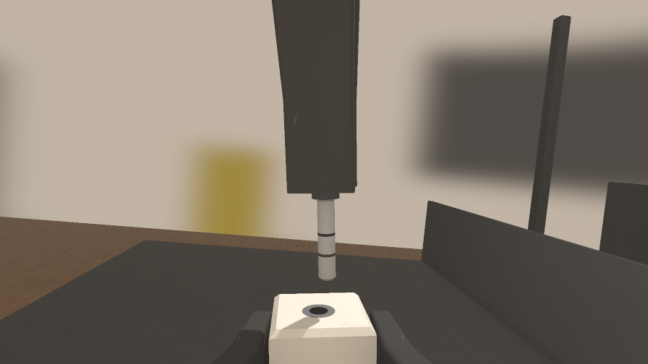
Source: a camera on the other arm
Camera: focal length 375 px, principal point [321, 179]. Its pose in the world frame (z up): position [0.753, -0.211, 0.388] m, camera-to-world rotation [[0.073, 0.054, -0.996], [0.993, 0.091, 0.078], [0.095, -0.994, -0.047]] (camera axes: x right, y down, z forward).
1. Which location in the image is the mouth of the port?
[318, 310]
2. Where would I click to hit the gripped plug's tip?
[327, 278]
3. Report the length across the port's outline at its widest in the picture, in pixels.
19 px
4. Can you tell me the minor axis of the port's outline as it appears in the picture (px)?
8 px
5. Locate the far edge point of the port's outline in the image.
[318, 307]
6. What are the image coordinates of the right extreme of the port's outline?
[328, 310]
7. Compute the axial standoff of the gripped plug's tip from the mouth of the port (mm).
12 mm
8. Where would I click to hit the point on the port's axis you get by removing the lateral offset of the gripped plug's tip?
[318, 278]
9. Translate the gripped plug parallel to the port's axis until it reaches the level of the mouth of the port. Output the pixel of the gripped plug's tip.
[327, 311]
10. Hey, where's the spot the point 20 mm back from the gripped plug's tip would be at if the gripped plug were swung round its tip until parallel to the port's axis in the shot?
[327, 224]
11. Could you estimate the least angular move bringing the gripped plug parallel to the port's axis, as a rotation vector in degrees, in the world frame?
[-2, -2, 0]
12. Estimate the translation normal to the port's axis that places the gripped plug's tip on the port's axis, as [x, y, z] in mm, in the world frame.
[-0.8, -3.1, -0.3]
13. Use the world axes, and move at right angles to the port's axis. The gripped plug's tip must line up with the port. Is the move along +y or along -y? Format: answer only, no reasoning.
-y
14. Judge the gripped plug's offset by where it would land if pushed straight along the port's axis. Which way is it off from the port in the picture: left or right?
Right
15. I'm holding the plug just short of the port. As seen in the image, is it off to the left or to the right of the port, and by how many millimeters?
To the right, 3 mm
